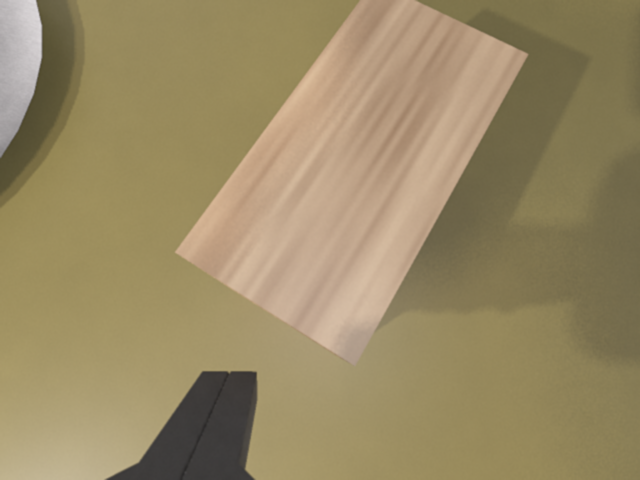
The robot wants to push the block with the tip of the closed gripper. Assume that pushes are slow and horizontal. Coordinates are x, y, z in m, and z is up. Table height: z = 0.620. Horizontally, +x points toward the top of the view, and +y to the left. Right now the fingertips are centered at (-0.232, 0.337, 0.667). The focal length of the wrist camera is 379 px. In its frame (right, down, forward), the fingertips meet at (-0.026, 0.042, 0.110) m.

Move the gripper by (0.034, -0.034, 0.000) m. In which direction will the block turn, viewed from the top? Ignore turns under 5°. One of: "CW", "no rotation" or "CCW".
CCW

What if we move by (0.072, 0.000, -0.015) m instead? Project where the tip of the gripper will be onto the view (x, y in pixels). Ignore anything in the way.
(250, 179)

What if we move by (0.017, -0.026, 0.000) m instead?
(320, 324)

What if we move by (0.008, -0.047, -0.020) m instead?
(378, 355)

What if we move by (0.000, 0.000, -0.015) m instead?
(239, 381)
